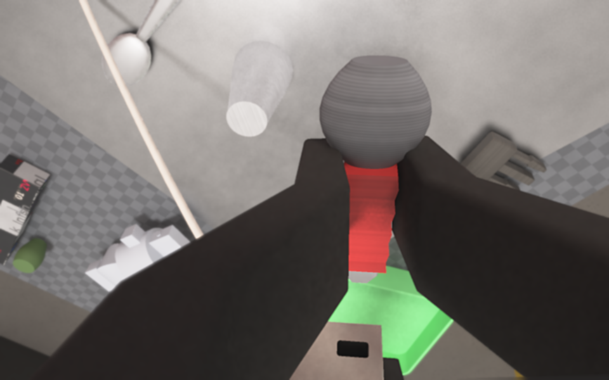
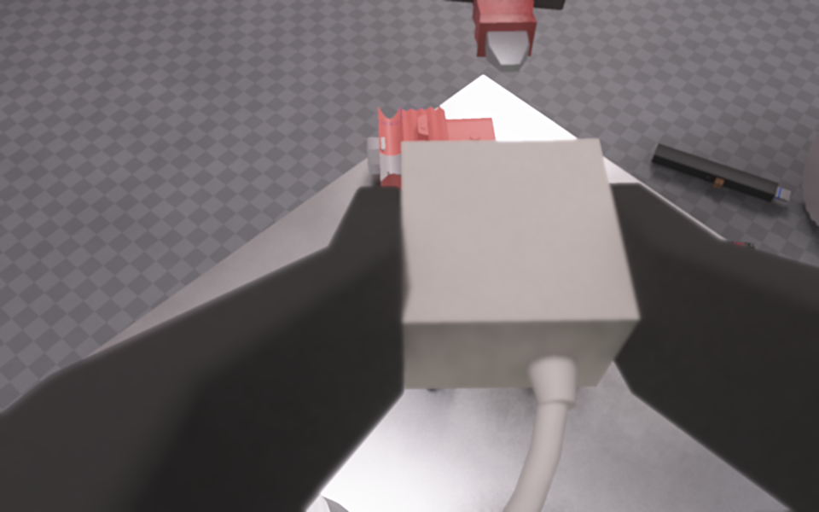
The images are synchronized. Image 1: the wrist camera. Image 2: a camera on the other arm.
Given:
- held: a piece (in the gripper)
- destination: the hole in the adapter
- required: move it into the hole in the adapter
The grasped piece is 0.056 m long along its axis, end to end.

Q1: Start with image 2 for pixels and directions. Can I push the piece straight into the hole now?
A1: Yes. It's lined up and straight, so slide it straight in.
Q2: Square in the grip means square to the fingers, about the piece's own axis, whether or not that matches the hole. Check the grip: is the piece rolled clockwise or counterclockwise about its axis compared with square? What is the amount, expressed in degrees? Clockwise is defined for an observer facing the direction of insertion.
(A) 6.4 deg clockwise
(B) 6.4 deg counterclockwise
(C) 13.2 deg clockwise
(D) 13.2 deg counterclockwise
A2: A
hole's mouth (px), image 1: (352, 349)
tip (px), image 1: (359, 279)
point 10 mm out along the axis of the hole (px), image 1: (354, 328)
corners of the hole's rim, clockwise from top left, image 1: (337, 339), (368, 342), (368, 358), (336, 356)
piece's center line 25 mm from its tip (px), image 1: (366, 201)
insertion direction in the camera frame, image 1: [0.01, 0.76, 0.65]
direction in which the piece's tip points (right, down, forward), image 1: [0.02, 0.76, 0.65]
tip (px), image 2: (509, 68)
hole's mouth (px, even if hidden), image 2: (527, 194)
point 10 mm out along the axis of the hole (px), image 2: (521, 147)
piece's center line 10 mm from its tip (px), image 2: (504, 32)
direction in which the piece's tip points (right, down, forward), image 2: [0.02, 0.84, -0.54]
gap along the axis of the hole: 30 mm
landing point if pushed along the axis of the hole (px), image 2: (527, 195)
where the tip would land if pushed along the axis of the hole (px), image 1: (352, 348)
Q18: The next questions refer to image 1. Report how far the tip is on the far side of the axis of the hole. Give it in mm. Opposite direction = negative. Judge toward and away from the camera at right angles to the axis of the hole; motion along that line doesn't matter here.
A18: 0
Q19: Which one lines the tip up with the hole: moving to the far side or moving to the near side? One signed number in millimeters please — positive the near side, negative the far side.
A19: 0
